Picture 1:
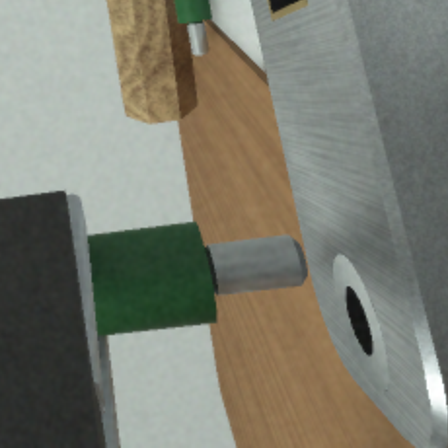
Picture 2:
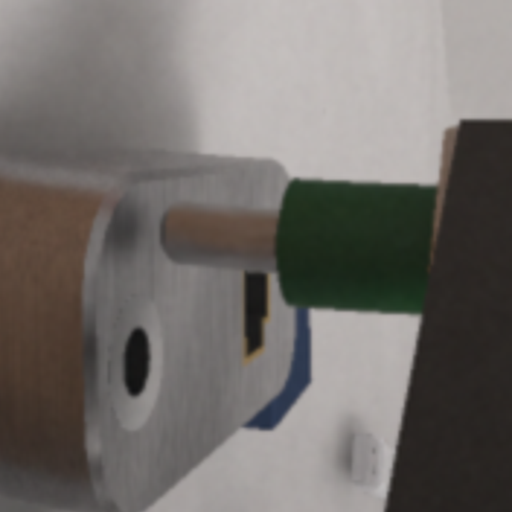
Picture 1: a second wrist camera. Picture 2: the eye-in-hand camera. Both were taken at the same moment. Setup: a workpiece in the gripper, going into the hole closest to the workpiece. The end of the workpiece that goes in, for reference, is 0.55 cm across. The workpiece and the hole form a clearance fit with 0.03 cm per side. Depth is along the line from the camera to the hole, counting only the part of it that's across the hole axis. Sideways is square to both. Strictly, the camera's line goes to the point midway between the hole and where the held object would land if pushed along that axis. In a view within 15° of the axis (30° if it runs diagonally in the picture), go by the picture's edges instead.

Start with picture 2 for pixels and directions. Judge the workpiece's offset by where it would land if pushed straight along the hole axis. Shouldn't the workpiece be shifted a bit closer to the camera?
Yes
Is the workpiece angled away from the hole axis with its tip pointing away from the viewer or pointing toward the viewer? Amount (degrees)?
0.0°
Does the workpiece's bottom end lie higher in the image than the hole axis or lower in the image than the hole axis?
Higher
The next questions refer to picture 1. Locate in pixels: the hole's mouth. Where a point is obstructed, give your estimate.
x=358, y=320
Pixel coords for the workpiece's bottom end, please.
x=301, y=258
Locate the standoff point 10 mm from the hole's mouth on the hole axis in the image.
x=254, y=331
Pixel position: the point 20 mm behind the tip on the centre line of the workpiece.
x=128, y=279
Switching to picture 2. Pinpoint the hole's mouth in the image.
x=136, y=362
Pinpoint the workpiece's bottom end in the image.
x=167, y=230
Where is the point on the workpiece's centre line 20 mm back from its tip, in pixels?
x=402, y=248
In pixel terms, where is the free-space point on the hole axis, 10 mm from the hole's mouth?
x=252, y=377
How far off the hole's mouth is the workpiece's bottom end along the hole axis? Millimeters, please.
1.6 mm
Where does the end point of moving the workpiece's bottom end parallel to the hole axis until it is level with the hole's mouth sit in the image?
x=150, y=228
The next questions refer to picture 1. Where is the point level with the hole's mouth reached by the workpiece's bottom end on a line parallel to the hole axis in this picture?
x=315, y=257
